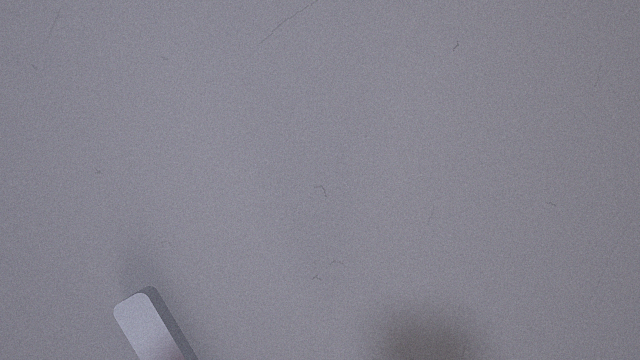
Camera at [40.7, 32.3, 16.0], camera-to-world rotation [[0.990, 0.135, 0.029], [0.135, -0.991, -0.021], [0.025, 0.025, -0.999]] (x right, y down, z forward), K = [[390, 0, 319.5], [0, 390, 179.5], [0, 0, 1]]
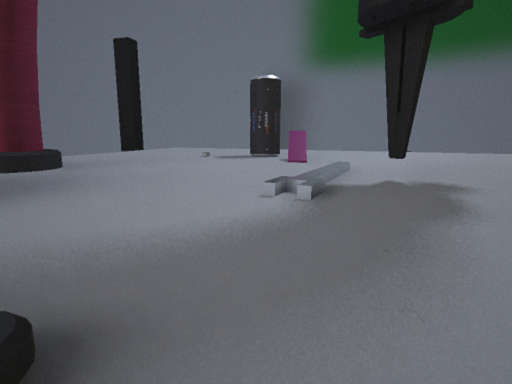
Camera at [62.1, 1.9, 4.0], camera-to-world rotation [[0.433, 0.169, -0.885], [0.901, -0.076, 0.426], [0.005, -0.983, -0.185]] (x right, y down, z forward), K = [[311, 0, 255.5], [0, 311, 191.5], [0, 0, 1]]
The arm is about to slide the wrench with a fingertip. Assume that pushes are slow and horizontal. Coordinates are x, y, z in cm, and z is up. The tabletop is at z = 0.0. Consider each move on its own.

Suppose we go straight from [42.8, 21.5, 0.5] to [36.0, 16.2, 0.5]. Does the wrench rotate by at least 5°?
Yes

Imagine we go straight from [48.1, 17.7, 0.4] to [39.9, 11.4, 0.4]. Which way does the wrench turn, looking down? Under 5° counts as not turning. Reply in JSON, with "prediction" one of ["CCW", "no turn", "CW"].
{"prediction": "CW"}

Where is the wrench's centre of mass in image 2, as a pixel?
[320, 175]

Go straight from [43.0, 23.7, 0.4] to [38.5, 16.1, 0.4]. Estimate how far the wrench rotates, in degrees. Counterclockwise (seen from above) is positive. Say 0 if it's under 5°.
28

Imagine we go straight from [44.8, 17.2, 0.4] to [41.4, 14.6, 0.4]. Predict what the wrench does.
It slides, and turns clockwise by about 20° (seen from above).

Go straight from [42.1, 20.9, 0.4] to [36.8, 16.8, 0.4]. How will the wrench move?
It slides, and turns counterclockwise by about 35° (seen from above).

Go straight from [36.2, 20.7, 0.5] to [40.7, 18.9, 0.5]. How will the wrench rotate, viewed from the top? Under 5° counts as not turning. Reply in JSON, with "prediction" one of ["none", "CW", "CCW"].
{"prediction": "CW"}

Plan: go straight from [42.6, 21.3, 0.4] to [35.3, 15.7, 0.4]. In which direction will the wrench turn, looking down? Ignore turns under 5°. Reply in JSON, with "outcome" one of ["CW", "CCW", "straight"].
{"outcome": "CCW"}

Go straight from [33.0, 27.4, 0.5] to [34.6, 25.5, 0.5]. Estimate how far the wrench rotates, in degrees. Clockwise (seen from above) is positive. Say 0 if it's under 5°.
0

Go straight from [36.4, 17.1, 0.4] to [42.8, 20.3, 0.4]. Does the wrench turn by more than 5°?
Yes.

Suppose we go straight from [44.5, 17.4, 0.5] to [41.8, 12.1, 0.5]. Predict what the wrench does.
It slides, and turns clockwise by about 25° (seen from above).

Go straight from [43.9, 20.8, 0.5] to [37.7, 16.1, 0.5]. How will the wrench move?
It slides, and turns clockwise by about 25° (seen from above).

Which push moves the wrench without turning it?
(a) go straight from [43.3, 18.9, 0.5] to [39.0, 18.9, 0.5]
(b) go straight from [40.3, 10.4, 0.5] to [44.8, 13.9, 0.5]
(a)
